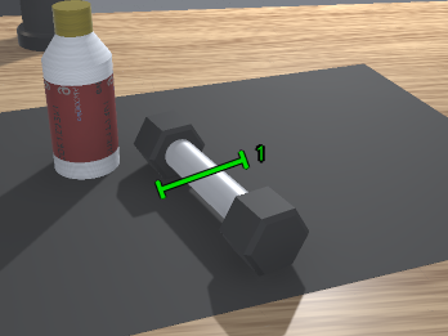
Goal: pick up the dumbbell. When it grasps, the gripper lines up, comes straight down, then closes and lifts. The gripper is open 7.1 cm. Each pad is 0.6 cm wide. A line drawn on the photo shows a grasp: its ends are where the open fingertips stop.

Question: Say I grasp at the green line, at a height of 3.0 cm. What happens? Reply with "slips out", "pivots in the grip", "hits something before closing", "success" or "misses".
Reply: slips out
